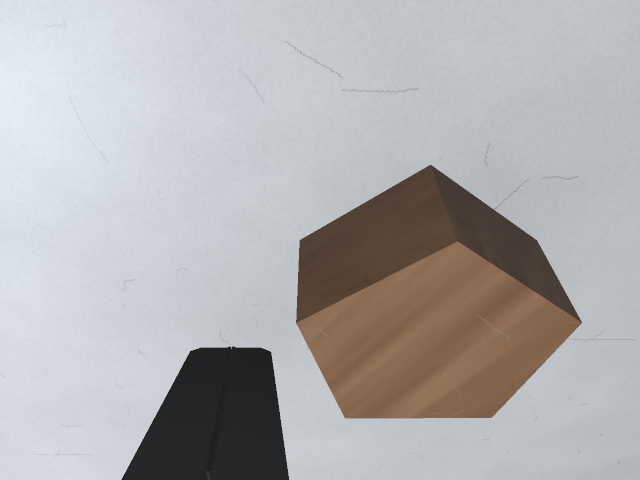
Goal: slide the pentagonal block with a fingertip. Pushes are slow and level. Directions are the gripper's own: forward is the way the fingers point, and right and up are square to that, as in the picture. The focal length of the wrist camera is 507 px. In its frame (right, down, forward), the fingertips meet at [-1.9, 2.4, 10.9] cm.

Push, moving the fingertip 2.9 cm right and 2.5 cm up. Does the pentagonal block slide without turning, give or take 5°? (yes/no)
no
